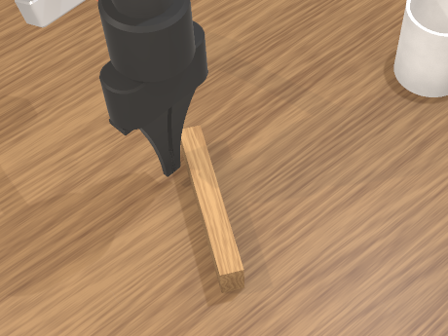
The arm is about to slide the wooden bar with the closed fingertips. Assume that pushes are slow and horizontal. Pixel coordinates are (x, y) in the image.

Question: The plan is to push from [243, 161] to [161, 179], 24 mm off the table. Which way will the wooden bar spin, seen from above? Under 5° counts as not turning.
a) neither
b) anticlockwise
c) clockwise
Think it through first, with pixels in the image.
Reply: In the image, it goes mostly left.
The center of mass is at [210, 205]. Projected to the push's height, it's at [209, 200].
The push's line passes above the center of mass.
Pushing left, above the center of mass, turns it counterclockwise.
Answer: b
